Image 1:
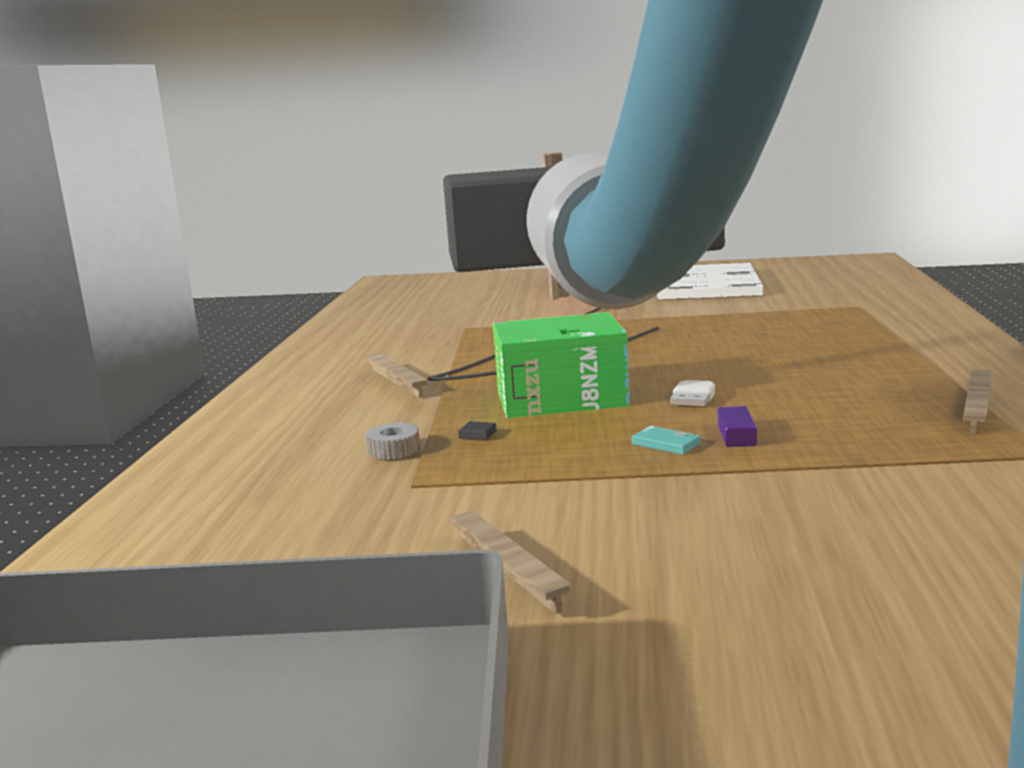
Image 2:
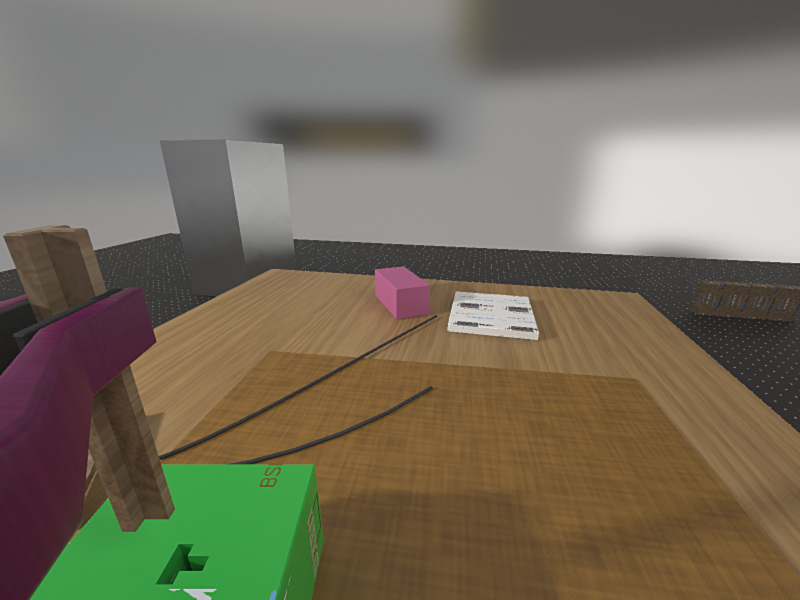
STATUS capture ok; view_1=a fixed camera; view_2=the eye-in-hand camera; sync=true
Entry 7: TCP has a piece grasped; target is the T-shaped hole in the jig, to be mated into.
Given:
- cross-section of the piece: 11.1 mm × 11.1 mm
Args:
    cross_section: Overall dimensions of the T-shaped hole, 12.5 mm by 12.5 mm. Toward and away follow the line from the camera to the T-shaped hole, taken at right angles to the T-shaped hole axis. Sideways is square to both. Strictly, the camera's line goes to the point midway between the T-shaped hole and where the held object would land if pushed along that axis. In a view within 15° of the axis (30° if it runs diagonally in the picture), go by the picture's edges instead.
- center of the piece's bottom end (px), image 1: (560, 297)
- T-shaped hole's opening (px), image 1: (570, 331)
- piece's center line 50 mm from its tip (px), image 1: (555, 215)
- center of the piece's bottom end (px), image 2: (154, 515)
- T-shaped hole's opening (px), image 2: (186, 563)
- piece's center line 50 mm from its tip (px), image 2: (104, 373)
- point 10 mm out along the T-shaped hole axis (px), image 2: (179, 542)
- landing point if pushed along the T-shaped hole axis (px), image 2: (170, 563)
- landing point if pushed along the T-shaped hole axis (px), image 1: (562, 331)
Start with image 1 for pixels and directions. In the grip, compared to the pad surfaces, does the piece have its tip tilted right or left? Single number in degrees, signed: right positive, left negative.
0
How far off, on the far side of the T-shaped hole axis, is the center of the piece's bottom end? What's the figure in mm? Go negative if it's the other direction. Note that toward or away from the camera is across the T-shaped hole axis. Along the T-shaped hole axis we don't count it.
-0.8
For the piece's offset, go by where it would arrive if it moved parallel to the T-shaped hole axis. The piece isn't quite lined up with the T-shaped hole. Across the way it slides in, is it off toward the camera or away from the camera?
toward
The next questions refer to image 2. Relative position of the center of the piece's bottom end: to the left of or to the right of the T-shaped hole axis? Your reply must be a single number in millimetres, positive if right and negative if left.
-3.8
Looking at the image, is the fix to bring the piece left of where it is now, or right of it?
The fix is to bring it right.
